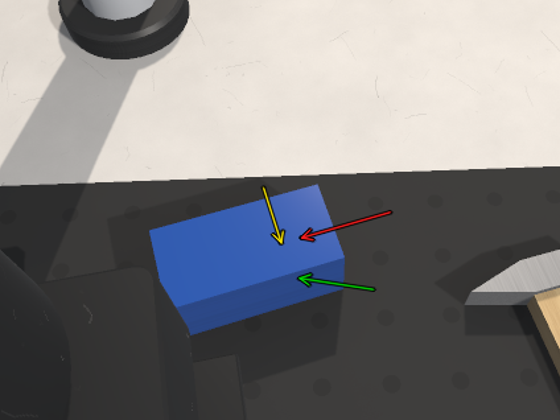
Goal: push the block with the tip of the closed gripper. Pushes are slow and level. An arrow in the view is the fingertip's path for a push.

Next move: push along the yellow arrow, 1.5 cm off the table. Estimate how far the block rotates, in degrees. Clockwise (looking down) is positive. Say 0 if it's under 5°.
20
